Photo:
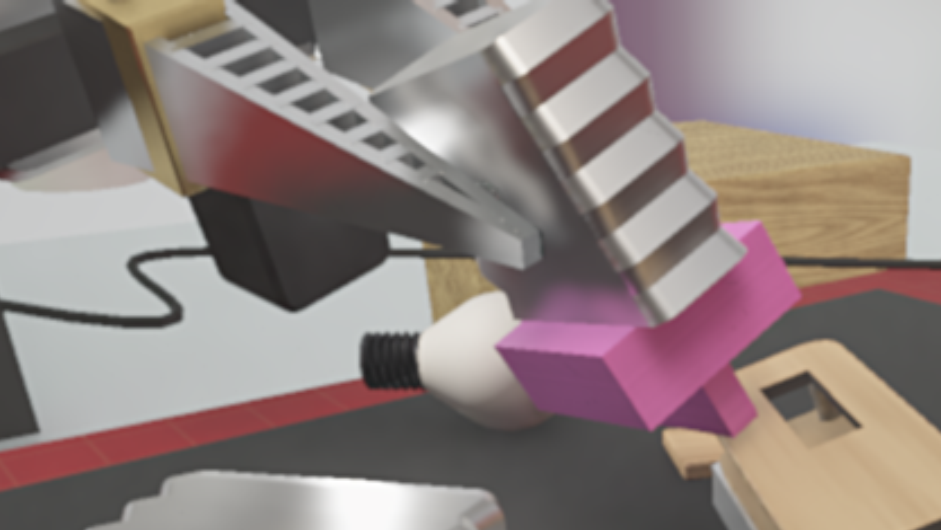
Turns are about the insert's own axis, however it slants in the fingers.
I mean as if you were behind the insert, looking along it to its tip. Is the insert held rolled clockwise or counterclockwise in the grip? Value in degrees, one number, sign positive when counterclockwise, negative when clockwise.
-11
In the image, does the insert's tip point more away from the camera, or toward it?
Away
